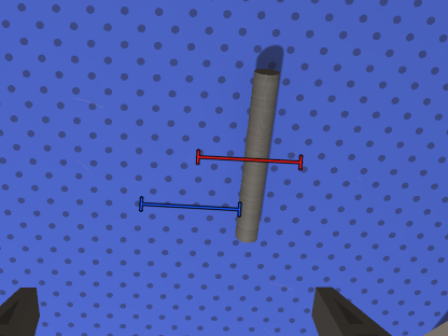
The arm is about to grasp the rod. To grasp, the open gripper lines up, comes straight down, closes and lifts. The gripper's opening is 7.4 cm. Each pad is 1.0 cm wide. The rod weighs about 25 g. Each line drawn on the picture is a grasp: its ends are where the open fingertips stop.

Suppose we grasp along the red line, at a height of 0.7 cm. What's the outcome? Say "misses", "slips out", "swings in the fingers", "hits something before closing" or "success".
success
